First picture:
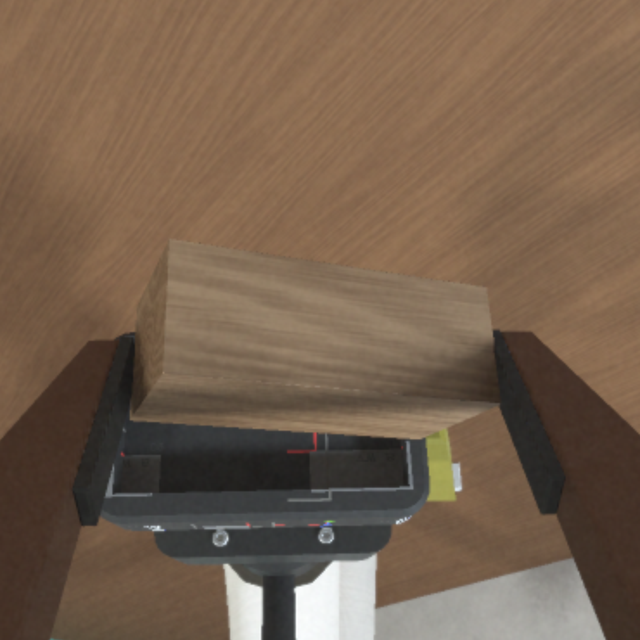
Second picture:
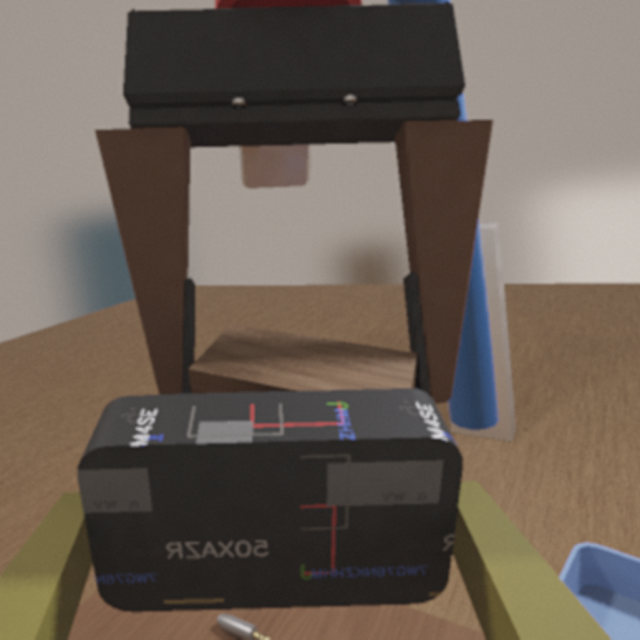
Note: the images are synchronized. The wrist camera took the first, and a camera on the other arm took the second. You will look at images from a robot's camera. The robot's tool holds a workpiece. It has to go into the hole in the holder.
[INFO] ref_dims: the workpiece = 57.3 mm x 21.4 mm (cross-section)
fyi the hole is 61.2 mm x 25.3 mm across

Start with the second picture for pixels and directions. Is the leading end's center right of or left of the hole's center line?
Right
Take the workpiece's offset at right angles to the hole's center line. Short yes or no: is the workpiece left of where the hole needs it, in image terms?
No
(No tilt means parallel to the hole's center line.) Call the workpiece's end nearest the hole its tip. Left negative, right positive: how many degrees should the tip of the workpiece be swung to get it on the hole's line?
21°
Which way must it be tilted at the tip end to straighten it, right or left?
right
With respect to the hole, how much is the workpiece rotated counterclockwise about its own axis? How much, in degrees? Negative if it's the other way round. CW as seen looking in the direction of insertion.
0
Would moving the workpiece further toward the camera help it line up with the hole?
Yes
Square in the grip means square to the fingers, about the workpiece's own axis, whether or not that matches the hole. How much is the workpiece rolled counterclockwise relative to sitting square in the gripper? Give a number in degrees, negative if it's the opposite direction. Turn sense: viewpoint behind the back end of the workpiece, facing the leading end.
0
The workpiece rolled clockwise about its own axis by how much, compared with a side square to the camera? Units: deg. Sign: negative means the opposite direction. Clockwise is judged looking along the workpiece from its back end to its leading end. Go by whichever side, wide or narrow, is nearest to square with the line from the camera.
+22
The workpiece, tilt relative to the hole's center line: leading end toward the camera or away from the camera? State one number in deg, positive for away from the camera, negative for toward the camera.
-1
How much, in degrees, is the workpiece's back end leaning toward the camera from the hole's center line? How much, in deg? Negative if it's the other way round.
-1
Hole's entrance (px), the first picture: [261, 429]
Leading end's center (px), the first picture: [283, 375]
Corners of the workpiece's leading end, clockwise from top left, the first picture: [137, 306], [410, 338], [419, 439], [129, 420]
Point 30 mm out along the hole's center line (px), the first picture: [253, 390]
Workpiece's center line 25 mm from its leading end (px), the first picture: [337, 330]
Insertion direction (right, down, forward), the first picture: [-0.01, 0.39, 0.92]
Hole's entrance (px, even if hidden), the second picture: [270, 459]
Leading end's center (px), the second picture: [289, 424]
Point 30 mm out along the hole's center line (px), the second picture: [268, 380]
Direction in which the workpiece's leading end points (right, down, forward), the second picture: [-0.35, 0.30, -0.89]
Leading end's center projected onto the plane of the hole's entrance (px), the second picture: [294, 480]
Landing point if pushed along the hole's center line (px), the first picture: [285, 401]
